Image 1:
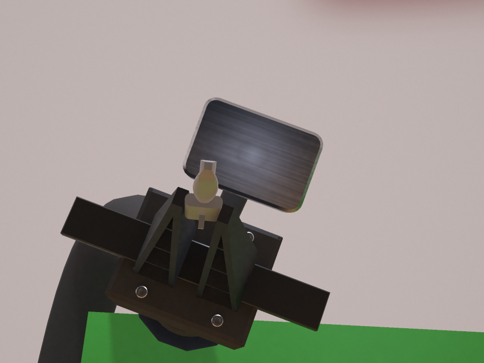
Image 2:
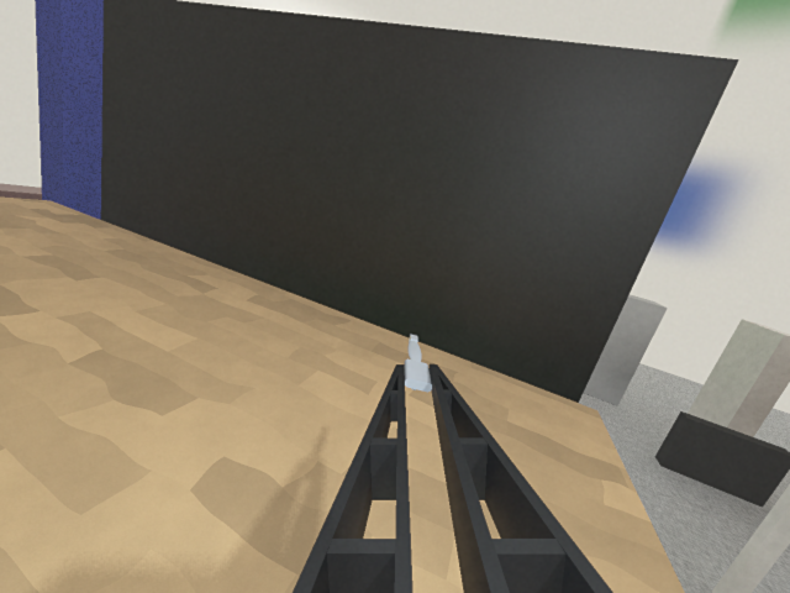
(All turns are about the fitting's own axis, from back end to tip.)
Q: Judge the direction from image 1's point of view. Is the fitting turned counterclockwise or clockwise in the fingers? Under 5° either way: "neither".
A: counterclockwise

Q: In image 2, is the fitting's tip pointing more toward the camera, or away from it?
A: away

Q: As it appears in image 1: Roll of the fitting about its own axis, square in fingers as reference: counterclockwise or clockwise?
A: counterclockwise
